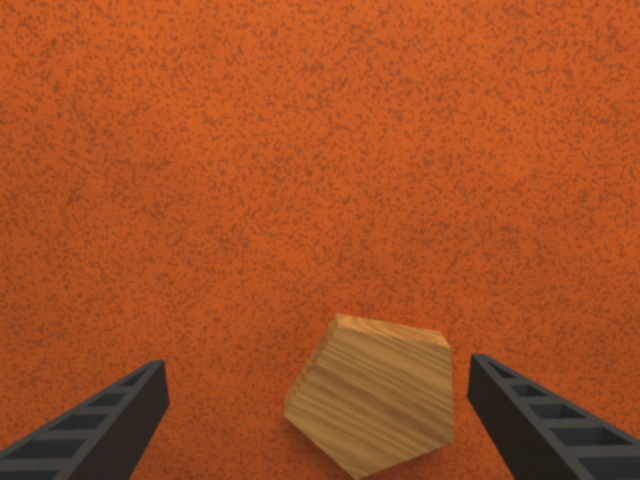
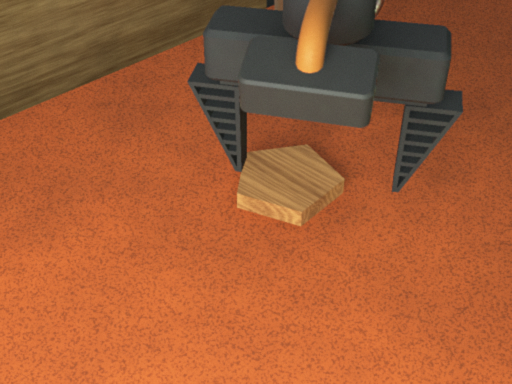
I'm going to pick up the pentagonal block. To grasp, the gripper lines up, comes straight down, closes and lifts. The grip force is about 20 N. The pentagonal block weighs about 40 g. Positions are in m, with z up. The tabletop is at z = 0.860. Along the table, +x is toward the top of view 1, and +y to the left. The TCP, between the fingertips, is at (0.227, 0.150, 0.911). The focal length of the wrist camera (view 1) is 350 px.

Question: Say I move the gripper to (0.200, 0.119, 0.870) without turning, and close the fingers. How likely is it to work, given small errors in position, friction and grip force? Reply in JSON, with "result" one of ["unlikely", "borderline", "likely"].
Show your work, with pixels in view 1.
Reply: Open fingertips: (272, 377) and (489, 372)
Their height above the table: 0.010 m
Way in: clear.
The fingers overlap it by 0.004 m from their tips.
Width at the pads: 0.073 m
Once gripped, the pads press on it about 20° from head-on.
Weight: about 40 g
Center of mass: (374, 394), 0.013 m horizontally from the middle of where it's gripped
The pads can hold that.
Answer: {"result": "likely"}

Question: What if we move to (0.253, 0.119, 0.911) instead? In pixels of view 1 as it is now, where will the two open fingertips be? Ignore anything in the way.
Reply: (255, 311) and (571, 304)

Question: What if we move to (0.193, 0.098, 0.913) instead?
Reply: (318, 468) and (603, 461)
